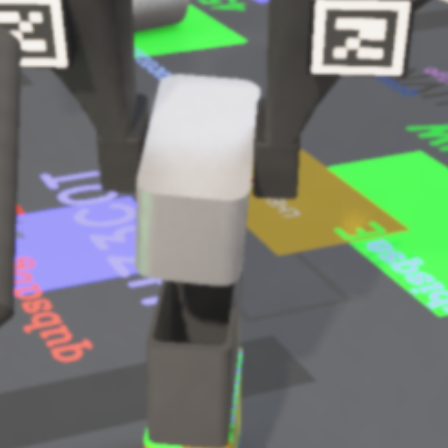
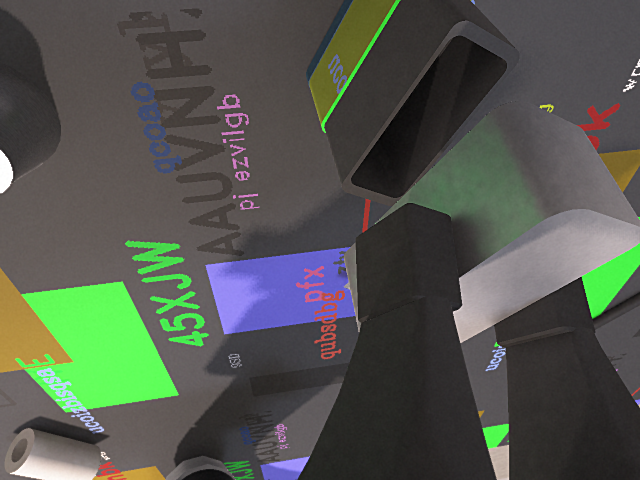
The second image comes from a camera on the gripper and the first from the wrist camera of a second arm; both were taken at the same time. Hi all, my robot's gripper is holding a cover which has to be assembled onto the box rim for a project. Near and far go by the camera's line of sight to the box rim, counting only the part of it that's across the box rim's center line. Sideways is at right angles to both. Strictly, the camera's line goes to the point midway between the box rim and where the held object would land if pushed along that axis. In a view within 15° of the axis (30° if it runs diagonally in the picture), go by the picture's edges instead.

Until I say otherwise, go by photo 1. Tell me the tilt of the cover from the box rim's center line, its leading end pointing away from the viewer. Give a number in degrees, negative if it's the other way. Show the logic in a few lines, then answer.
Leading end at (196, 215)
20 mm back along its center line: (201, 135)
If it were straight, that would be at (197, 128)
The difference has a component of 5.4 px toward the viewer
At about 1.77 px/mm, that's 5.4 / 1.77 = 3.1 mm
Its tail end leans asin(3.1 / 20) = 9° that way, so its leading end points away from the viewer
Final answer: 9
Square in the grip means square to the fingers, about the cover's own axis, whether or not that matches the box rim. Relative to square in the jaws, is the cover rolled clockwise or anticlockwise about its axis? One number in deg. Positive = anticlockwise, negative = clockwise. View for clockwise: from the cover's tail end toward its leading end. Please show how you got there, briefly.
Across its leading end, its midline runs from (145, 210) to (246, 220)
Square in the fingers, that would run from (145, 210) to (246, 220)
So it's rolled about 0°
Final answer: 0
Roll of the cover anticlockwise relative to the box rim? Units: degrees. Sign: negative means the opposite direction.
1
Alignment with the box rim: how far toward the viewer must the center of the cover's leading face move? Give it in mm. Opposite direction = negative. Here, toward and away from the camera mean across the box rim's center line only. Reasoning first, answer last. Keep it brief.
Photo 1: leading end at (196, 215), box rim at (197, 298)
Photo 2: leading end at (448, 204), box rim at (423, 128)
Let g be the gap along the axis, d the offset away from photo 1's camera, and s the offset to the right in photo 1
s ≈ -0.5 mm
In photo 1 it looks 17.9 mm out along the axis: 0.87 g + 0.49 d = 17.9
In photo 2 it looks -2.5 mm across the axis (right is positive): 0.82 d + 0.57 s = -2.5
Solving: g = 22.1 mm, d = -2.7 mm
Final answer: -2.7
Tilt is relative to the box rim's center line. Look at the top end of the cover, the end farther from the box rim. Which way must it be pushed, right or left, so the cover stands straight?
Left
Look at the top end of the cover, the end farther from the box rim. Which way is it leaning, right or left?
Right
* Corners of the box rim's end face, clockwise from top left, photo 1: (168, 251), (243, 255), (230, 353), (145, 347)
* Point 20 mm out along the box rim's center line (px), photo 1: (198, 218)
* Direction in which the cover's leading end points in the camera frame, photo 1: [-0.01, 0.82, 0.57]
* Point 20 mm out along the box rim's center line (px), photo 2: (455, 187)
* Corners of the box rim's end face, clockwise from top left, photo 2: (460, 15), (525, 54), (396, 208), (337, 189)
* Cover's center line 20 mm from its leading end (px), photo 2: (483, 297)
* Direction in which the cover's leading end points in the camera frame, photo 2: [-0.15, -0.83, 0.54]
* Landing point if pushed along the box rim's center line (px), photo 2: (414, 137)
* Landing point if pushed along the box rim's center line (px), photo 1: (195, 304)
